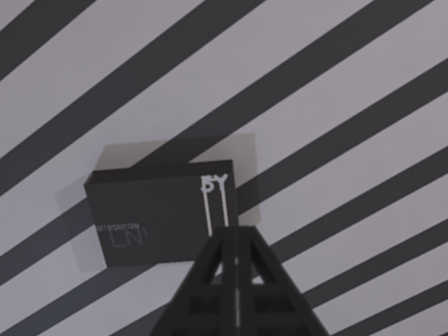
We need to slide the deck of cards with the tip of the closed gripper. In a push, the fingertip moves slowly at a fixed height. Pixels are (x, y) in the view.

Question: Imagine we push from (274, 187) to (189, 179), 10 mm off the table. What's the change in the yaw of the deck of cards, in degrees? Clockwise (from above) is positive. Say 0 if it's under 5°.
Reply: -22
